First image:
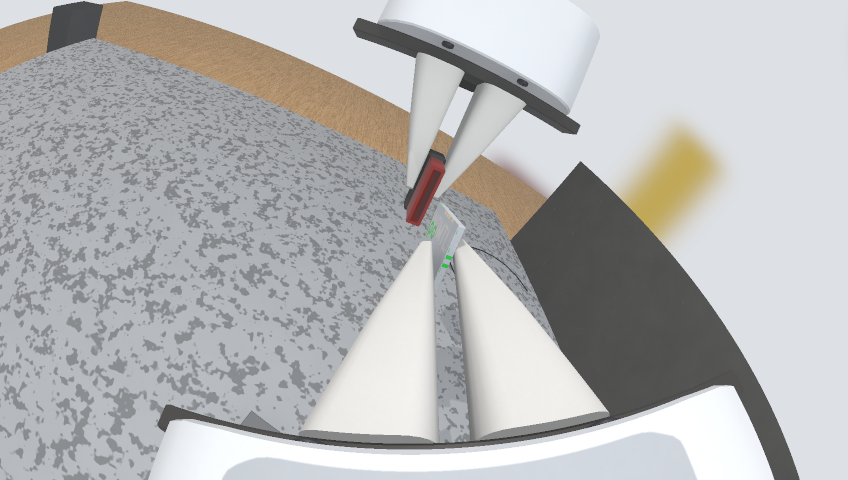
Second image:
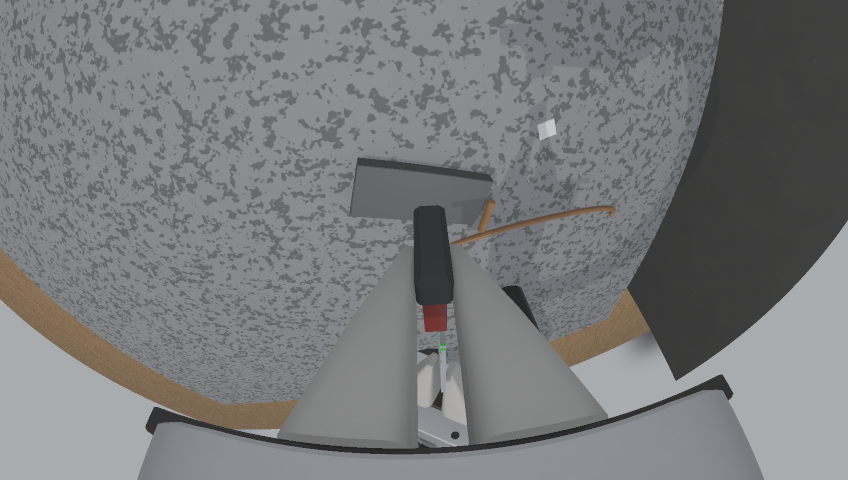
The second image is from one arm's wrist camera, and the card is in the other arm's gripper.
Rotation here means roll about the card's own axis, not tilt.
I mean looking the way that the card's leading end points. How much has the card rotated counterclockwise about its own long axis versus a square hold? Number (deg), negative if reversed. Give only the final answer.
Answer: -26.7

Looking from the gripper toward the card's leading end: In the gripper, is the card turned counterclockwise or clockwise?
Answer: clockwise

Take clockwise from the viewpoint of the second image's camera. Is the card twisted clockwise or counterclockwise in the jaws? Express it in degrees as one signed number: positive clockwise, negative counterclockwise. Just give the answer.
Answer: -26.7
